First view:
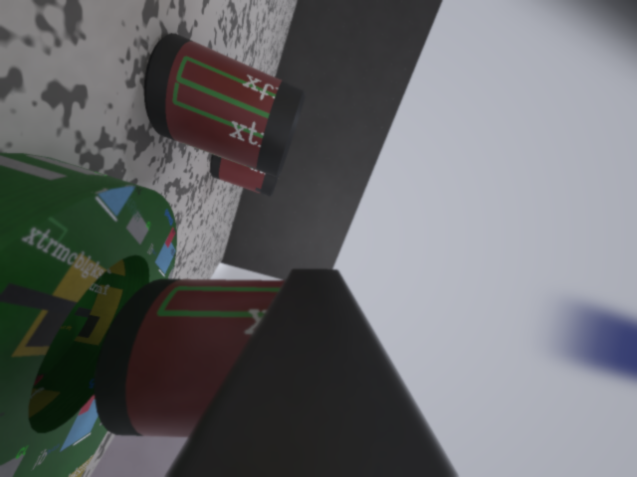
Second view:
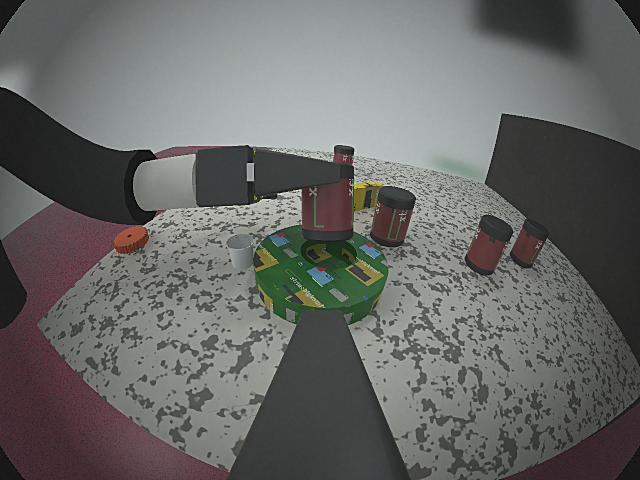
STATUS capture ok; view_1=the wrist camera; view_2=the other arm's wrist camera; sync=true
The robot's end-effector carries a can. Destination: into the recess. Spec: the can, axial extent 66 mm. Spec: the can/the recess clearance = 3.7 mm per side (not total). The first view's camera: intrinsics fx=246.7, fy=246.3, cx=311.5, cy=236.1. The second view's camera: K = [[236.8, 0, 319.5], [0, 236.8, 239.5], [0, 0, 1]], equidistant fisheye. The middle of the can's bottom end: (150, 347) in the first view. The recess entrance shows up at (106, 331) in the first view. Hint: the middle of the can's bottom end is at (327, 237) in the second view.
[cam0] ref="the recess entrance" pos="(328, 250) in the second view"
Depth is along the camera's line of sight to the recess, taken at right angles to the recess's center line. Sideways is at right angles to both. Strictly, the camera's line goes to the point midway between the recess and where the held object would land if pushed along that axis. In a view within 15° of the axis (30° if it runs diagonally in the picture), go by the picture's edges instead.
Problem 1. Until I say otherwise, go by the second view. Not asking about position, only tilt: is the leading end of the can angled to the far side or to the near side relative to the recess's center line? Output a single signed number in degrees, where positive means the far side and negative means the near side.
-20
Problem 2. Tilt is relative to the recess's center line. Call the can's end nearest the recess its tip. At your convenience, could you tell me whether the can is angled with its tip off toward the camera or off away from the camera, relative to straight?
Toward
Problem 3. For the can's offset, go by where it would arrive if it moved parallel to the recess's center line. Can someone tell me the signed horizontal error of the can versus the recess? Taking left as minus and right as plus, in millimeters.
-3 mm
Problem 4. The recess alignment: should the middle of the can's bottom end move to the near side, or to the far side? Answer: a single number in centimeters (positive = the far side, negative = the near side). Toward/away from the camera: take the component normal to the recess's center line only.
0.0
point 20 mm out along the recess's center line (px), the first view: (167, 343)
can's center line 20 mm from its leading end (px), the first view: (207, 348)
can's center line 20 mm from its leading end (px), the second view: (327, 215)
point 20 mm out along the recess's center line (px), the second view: (331, 233)
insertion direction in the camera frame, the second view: [-0.08, 0.84, 0.53]
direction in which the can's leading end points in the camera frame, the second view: [0.00, 0.98, 0.20]
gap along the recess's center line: 1.5 cm
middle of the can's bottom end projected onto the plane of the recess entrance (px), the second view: (326, 250)
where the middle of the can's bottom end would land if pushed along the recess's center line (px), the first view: (100, 338)
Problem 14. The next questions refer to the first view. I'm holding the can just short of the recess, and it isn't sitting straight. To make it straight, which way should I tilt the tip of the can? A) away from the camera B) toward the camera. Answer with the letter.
B
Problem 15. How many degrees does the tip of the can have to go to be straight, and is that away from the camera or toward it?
19°, toward the camera
